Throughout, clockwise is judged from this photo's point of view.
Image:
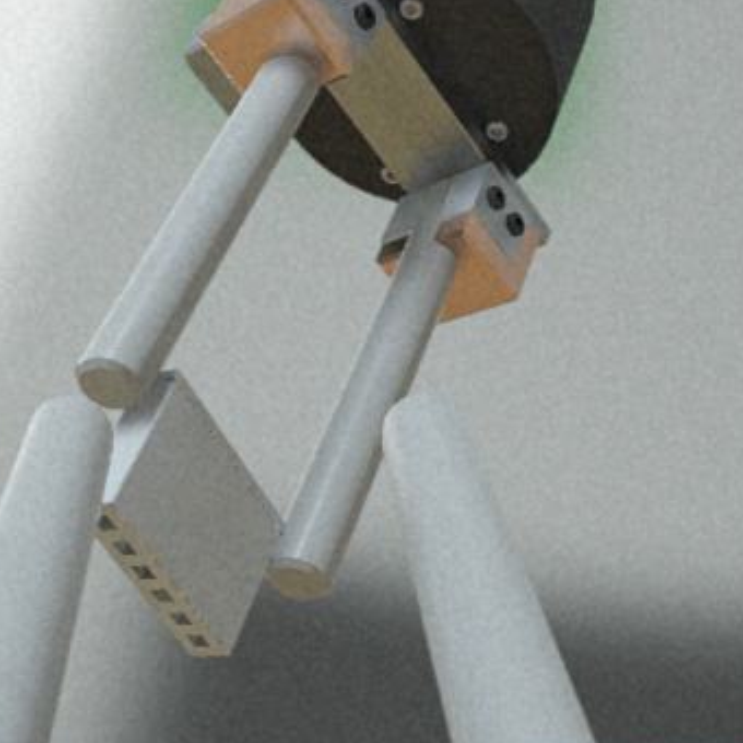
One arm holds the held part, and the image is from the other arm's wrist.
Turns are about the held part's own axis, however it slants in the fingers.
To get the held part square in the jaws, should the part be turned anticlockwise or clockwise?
anticlockwise
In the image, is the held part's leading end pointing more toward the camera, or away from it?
toward
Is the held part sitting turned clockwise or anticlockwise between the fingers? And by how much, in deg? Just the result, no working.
10° clockwise
